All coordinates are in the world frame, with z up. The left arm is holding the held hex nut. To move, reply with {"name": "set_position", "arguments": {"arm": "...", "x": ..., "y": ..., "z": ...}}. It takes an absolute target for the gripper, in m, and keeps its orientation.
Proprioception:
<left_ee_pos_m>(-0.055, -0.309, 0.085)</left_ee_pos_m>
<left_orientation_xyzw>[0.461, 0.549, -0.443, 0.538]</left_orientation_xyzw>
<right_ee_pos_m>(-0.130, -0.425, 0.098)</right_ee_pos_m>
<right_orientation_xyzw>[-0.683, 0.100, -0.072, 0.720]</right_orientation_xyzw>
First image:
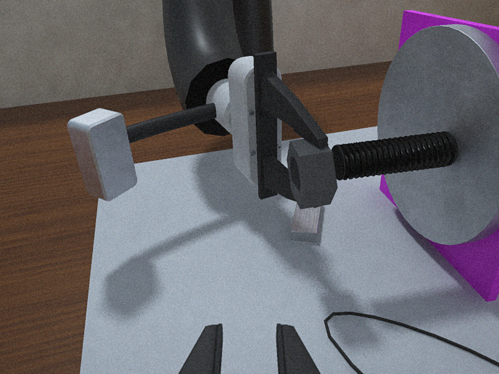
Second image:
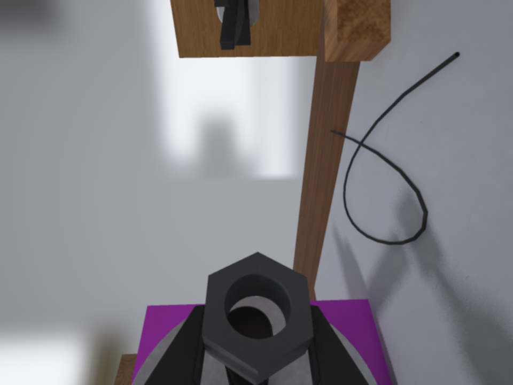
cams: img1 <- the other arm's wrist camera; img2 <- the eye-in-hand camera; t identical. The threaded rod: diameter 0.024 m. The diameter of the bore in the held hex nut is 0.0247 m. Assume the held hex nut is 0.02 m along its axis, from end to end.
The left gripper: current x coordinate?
-0.055 m

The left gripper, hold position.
{"name": "set_position", "arguments": {"arm": "left", "x": -0.055, "y": -0.309, "z": 0.085}}

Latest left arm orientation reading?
[0.461, 0.549, -0.443, 0.538]
